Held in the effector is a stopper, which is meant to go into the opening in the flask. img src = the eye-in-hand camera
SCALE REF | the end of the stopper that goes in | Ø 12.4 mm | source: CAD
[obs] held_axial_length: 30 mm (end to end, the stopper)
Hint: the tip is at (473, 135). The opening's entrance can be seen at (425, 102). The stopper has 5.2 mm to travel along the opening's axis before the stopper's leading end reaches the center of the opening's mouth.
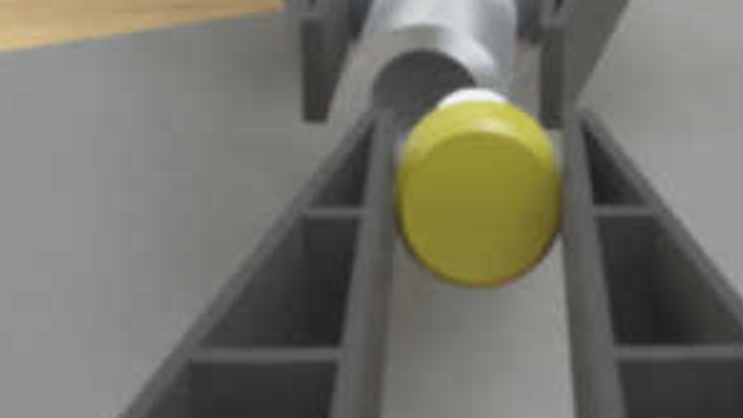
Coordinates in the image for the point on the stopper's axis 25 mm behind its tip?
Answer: (478, 193)
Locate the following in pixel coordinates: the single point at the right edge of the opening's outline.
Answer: (480, 112)
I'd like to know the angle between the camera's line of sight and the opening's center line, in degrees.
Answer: 22 degrees
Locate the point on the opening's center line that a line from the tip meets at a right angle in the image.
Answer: (421, 119)
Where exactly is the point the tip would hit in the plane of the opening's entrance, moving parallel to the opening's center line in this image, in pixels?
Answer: (476, 118)
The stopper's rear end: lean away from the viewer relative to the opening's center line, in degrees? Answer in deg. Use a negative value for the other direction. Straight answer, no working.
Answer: -10
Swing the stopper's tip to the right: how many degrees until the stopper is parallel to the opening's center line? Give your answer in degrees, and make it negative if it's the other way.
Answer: 3
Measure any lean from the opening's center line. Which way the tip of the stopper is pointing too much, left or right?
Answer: It points too much to the left.
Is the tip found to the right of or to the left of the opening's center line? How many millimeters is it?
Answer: right, 6.3 mm
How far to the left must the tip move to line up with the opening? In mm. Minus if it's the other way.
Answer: 6.3
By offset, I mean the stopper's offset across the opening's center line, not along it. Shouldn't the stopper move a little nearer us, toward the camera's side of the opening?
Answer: Yes
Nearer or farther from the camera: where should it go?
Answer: nearer
